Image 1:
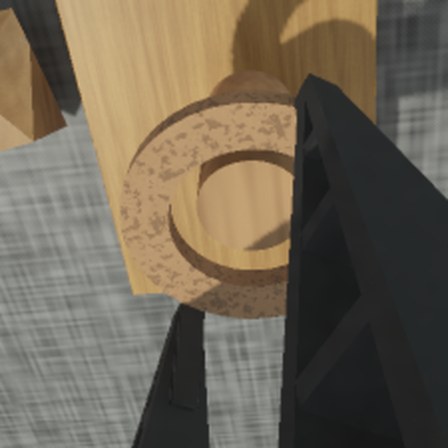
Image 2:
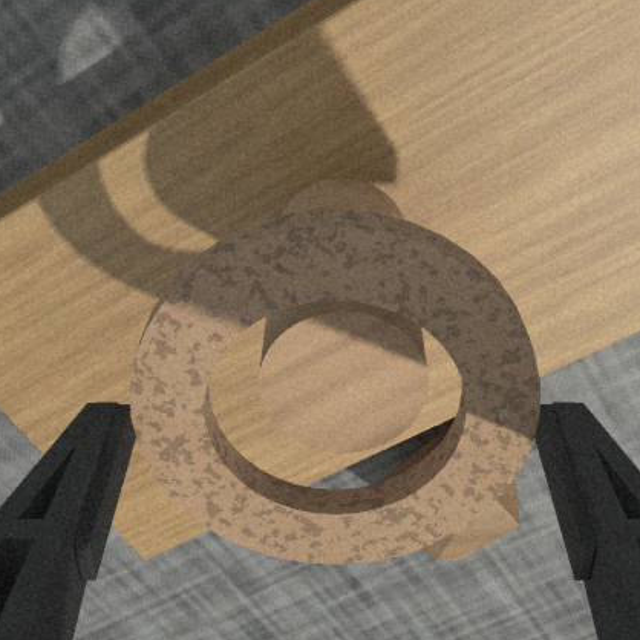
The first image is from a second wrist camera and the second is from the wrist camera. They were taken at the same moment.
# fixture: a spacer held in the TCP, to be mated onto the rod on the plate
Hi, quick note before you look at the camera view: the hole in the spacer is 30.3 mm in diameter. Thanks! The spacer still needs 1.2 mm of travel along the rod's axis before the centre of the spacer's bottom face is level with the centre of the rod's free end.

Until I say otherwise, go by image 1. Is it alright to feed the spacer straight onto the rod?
Yes. It's lined up and straight, so push it straight on.
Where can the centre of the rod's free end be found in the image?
(251, 207)
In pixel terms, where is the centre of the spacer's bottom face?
(253, 207)
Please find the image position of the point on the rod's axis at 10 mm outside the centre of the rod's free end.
(251, 241)
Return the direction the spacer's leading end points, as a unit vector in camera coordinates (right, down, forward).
[0.00, -0.55, 0.84]
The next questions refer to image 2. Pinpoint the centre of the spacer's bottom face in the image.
(335, 391)
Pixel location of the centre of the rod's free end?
(343, 385)
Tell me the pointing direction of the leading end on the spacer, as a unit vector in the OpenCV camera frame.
[0.00, -0.55, 0.84]
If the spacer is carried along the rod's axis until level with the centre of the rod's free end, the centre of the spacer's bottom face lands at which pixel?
(335, 386)
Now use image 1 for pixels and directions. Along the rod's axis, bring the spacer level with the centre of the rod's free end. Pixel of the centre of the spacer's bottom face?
(253, 203)
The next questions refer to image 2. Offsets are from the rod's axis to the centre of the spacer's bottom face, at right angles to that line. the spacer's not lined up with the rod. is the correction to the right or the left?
to the right
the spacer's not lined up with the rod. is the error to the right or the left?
to the left
